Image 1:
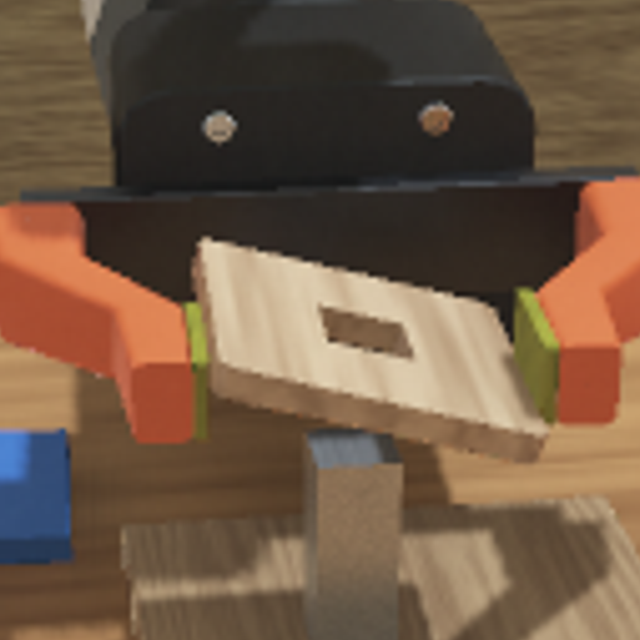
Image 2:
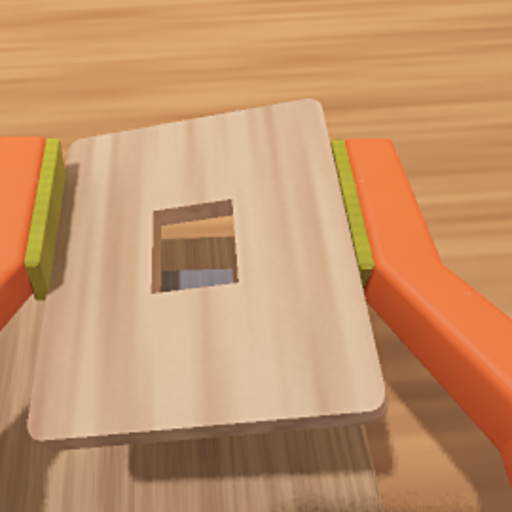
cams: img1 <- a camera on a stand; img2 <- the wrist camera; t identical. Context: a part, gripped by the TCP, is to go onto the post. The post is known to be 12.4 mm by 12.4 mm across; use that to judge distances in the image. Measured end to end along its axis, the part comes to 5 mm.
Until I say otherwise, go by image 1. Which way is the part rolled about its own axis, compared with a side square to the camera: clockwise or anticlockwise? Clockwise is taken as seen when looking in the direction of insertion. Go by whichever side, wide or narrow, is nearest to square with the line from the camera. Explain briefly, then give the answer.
Across its bottom, its midline runs from [199, 327] to [509, 396]
Square to the camera, that would run from [202, 312] to [512, 412]
So it's rolled about 14° anticlockwise
=> Anticlockwise

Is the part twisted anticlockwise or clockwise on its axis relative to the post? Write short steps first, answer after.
Across its bottom, its midline runs from [199, 327] to [509, 396]
Matched to the post, that would run from [200, 330] to [508, 393]
So it's rolled about 2° clockwise
=> Clockwise

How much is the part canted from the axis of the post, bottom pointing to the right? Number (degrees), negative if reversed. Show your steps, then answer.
Bottom at [356, 362]
10 mm back along its center line: [376, 299]
If it were straight, that would be at [357, 298]
The difference has a component of 19.4 px to the right
At about 7.09 px/mm, that's 19.4 / 7.09 = 2.7 mm
Its rear end leans asin(2.7 / 10) = 16° that way, so its bottom points to the left
=> -16

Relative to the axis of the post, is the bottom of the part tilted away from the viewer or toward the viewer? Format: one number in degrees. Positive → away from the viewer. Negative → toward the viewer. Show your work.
If it were straight, the part would be seen about 65° from end-on
It's seen about 69° from end-on
Its rear end leans 69 - 65 = 4° away from the viewer, so its bottom points toward the viewer
=> -4

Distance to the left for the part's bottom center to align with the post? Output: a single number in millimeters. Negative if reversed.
0.2

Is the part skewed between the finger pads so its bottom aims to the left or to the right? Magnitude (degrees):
Hard to tell from this view: somewhere between 25° left and 10° right. I'd look again from closer, or from another side.

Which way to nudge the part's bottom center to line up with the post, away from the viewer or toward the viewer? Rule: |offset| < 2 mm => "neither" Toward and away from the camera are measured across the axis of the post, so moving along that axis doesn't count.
neither

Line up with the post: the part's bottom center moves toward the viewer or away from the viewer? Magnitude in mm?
0.8 mm away
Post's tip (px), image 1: [353, 446]
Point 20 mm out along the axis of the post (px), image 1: [355, 321]
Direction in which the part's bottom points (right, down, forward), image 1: [-0.24, 0.86, 0.44]
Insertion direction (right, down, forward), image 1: [0.03, 0.88, 0.47]
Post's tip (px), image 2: [199, 306]
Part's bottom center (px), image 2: [201, 259]
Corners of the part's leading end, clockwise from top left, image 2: [78, 155], [323, 113], [392, 422], [39, 453]
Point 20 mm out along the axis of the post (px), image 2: [202, 244]
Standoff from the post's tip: 14.0 mm
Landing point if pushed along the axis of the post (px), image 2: [198, 301]
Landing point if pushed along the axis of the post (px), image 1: [354, 448]

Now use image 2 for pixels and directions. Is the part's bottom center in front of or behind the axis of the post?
Behind

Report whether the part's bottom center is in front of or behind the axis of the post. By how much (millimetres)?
0.8 mm behind
